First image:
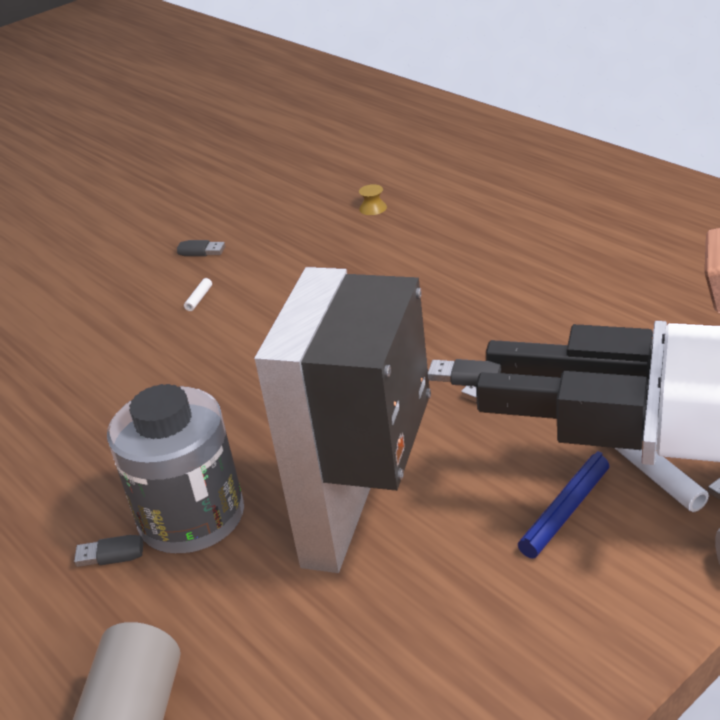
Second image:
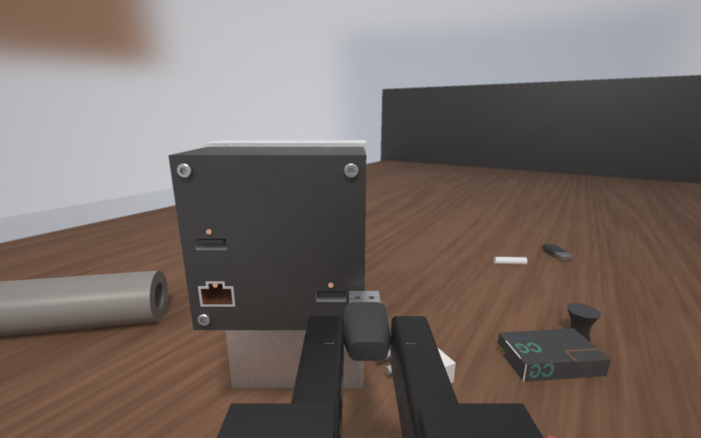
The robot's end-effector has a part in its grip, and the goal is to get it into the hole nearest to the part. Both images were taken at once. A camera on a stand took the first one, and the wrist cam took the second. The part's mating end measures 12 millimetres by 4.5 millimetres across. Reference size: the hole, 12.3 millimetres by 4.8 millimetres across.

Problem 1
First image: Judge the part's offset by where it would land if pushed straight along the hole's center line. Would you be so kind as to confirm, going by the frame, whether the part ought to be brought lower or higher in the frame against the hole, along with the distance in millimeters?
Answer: Lower, 9 mm
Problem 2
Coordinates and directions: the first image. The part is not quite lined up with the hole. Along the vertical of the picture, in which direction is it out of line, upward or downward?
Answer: Upward
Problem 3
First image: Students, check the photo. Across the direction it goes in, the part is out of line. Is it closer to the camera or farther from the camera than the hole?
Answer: Farther
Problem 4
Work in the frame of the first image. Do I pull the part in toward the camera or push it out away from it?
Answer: Pull it in toward the camera, 10 mm.
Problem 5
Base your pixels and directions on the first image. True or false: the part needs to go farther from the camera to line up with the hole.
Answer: False
